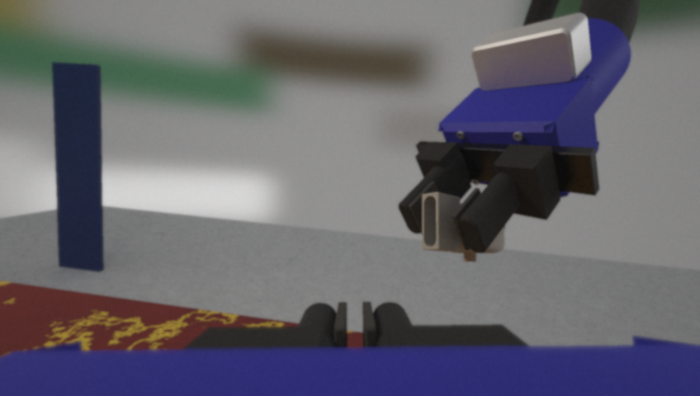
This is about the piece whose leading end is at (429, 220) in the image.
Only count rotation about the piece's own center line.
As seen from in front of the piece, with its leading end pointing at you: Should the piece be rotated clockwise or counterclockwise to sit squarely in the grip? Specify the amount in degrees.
Clockwise, 15 degrees
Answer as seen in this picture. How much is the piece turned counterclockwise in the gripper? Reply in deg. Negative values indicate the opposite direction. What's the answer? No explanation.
15
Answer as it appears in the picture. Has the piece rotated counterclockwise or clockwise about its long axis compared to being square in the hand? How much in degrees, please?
Counterclockwise, 15 degrees
